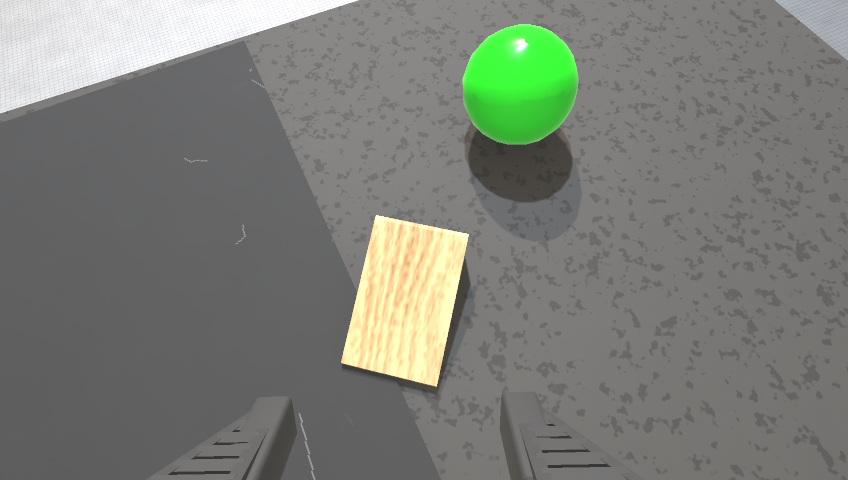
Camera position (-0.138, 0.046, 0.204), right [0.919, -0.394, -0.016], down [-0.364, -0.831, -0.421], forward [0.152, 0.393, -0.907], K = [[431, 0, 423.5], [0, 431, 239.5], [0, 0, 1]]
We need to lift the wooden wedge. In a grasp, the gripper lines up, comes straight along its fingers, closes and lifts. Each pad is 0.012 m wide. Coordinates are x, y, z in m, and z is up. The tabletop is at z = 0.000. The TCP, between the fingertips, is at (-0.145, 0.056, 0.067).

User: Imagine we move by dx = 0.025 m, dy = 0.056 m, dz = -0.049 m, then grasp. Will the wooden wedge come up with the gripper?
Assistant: No.
